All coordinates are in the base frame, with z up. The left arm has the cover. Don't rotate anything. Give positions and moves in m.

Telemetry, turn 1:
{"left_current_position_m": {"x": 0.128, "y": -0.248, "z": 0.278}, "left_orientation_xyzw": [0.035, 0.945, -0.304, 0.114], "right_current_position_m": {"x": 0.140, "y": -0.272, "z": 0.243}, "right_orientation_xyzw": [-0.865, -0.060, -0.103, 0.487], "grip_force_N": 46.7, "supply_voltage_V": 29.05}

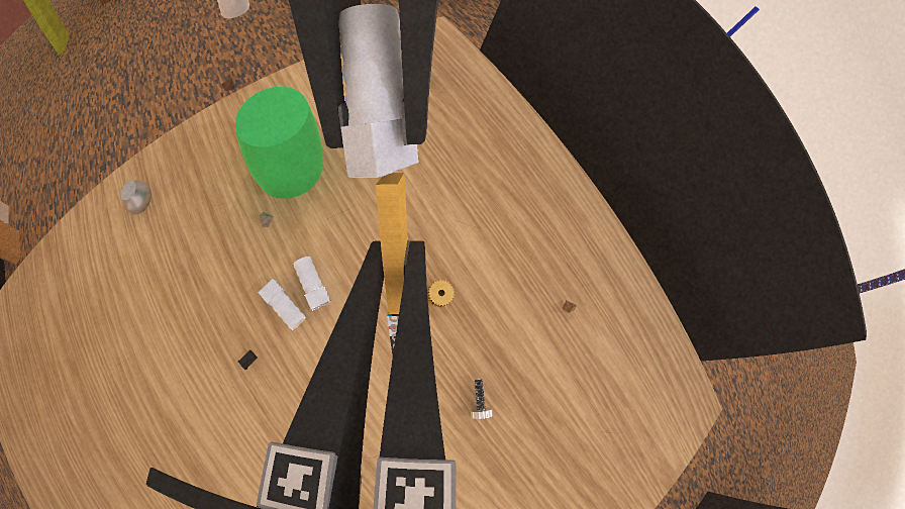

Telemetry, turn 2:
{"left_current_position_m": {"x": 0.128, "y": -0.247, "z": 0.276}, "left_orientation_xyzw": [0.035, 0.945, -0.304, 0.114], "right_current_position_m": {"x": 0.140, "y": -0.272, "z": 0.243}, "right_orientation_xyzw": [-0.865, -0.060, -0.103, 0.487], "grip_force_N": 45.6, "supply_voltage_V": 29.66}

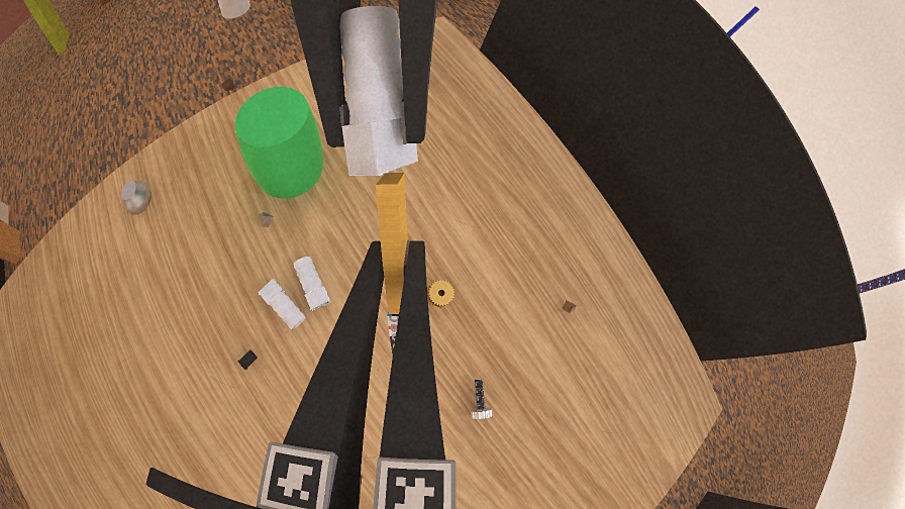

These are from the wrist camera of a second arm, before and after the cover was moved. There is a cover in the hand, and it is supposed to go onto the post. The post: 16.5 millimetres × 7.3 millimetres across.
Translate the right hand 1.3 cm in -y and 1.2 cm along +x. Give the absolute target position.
{"x": 0.152, "y": -0.285, "z": 0.243}
